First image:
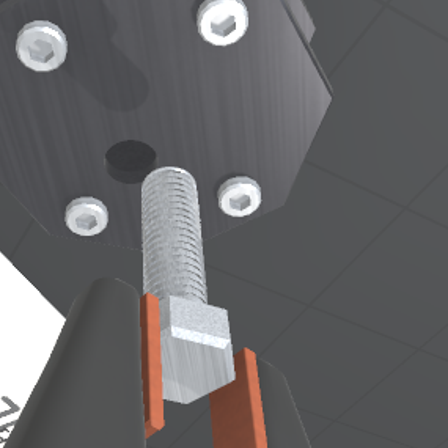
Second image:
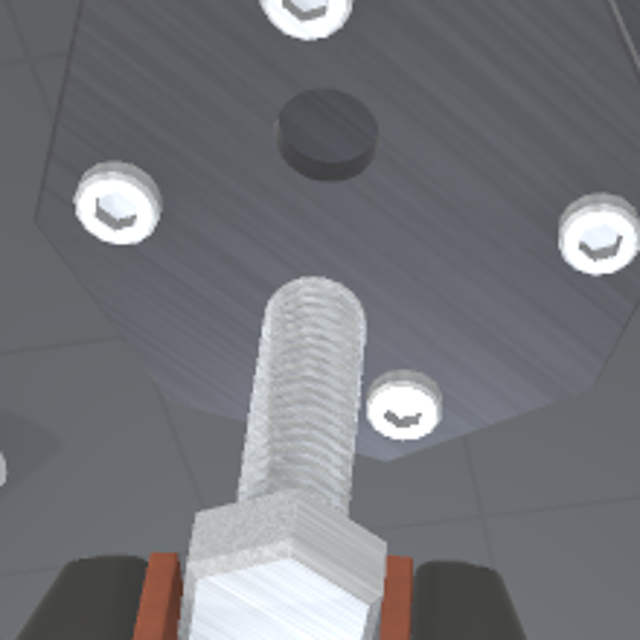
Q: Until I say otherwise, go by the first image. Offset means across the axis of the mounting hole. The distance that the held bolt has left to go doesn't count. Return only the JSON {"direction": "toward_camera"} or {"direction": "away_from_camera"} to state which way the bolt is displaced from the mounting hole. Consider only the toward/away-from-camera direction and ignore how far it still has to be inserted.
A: {"direction": "toward_camera"}
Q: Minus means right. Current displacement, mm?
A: -5.4 mm
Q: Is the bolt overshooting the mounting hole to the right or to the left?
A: right
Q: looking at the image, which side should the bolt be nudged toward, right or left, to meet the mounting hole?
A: left
